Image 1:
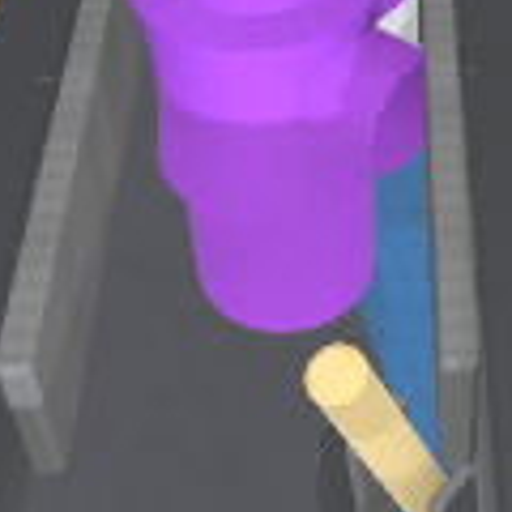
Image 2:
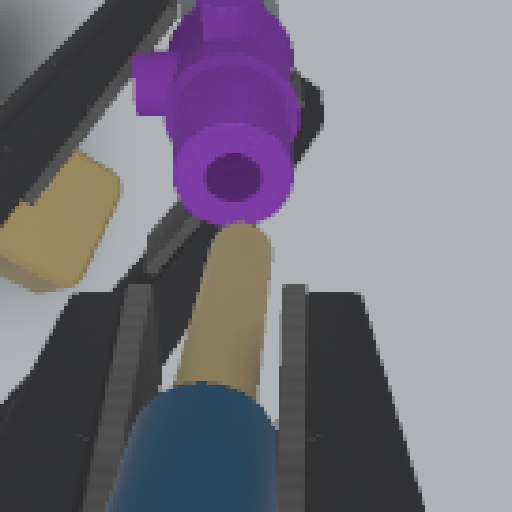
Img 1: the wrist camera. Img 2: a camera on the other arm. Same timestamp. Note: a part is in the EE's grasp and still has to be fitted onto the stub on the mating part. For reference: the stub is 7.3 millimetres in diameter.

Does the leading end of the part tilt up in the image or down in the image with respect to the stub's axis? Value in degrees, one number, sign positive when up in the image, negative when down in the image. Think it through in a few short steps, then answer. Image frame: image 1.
Leading end at (286, 260)
30 mm back along its center line: (262, 23)
If it were straight, that would be at (167, 89)
The difference has a component of 63.0 px up in the image
At about 10.39 px/mm, that's 63.0 / 10.39 = 6.1 mm
Its rear end leans asin(6.1 / 30) = 12° that way, so its leading end points down in the image
Final answer: -12
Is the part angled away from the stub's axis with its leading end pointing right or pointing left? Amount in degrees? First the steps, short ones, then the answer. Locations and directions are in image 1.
Leading end at (286, 260)
30 mm back along its center line: (262, 23)
If it were straight, that would be at (167, 89)
The difference has a component of 84.9 px right
At about 12.15 px/mm, that's 84.9 / 12.15 = 7.0 mm
Its rear end leans asin(7.0 / 30) = 13° that way, so its leading end points left
Final answer: left, 13 deg
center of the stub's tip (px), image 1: (333, 370)
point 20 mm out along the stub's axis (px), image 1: (276, 294)
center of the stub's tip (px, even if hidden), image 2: (242, 249)
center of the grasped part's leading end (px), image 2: (233, 178)
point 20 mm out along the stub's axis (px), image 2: (250, 204)
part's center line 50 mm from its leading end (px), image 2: (229, 22)
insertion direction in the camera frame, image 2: [0.00, 0.41, -0.91]
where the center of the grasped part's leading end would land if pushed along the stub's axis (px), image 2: (219, 233)
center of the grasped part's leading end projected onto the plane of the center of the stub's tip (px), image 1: (361, 367)
